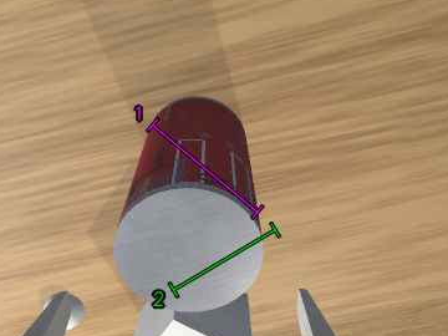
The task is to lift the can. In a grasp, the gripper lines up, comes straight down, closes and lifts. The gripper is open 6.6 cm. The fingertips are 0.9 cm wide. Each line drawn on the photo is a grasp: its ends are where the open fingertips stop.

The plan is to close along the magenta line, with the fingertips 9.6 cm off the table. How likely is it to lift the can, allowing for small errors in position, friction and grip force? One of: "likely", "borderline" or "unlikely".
unlikely
